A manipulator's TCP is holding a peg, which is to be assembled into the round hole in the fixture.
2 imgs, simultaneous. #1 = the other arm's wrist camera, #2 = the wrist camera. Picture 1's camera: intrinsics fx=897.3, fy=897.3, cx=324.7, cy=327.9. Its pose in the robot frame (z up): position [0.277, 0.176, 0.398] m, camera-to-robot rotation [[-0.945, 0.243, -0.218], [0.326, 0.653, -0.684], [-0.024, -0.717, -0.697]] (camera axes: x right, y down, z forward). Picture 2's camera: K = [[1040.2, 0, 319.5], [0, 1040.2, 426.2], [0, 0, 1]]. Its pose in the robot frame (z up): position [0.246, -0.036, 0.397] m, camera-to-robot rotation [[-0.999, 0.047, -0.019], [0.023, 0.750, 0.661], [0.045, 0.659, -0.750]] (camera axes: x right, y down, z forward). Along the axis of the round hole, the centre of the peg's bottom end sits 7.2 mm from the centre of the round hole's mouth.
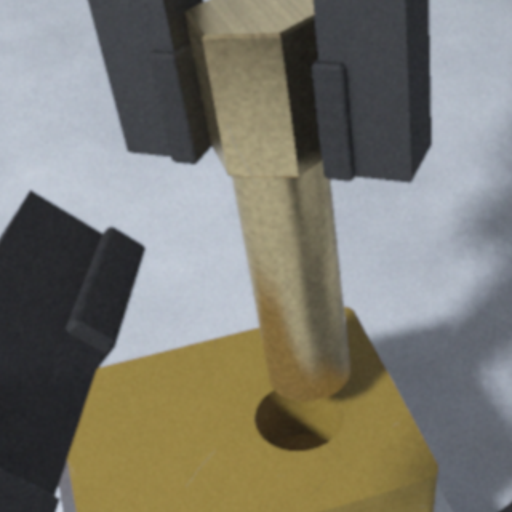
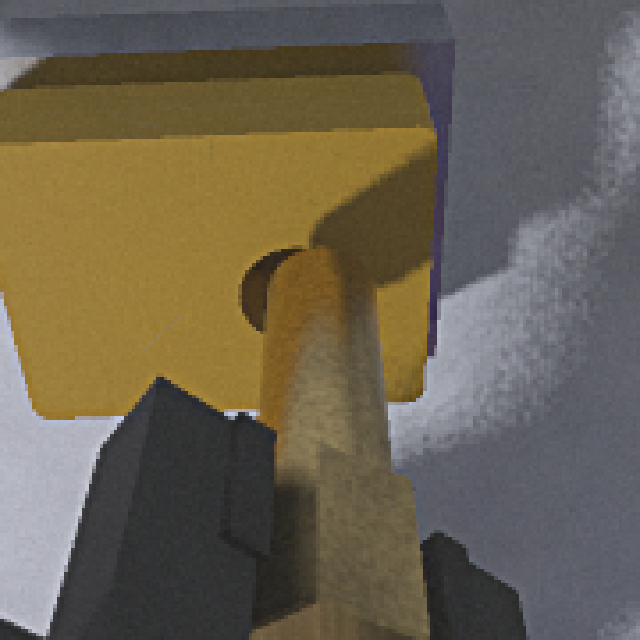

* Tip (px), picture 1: (309, 372)
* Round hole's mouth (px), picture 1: (299, 416)
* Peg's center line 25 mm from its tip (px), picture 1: (295, 274)
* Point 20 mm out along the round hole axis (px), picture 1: (294, 348)
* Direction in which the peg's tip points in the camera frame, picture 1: [0.09, 0.76, 0.64]
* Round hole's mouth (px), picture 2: (295, 296)
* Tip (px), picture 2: (322, 297)
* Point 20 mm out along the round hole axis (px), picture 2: (299, 373)
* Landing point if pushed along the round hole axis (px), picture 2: (320, 271)
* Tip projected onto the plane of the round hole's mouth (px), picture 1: (310, 395)
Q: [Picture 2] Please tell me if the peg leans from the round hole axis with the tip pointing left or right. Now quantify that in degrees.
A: 2.3° right
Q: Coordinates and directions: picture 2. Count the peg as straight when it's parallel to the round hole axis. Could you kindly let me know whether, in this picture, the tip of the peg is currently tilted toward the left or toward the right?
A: The tip is tilted toward the right.
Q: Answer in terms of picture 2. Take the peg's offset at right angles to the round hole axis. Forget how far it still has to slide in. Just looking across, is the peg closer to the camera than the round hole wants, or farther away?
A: closer
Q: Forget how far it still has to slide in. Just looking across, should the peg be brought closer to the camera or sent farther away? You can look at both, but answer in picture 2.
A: farther away
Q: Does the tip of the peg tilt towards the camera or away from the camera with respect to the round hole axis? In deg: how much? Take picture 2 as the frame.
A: 5.3° away
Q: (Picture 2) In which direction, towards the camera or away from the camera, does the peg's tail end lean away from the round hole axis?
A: Towards
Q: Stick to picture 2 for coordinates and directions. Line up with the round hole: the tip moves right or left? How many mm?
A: 4.1 mm left
